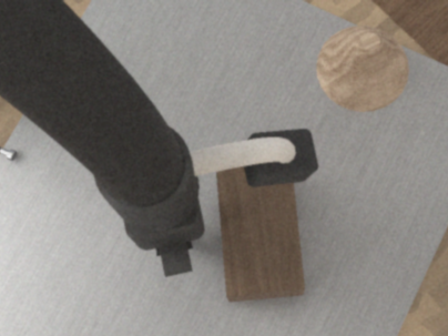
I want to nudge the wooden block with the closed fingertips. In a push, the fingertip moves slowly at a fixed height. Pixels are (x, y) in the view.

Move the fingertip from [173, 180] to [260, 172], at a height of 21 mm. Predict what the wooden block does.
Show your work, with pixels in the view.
In the view, it goes mostly right.
The center of mass is at [259, 233].
The push's line passes above the center of mass.
Pushing right, above the center of mass, turns it clockwise.
Answer: It slides, and turns clockwise by about 30° (seen from above).
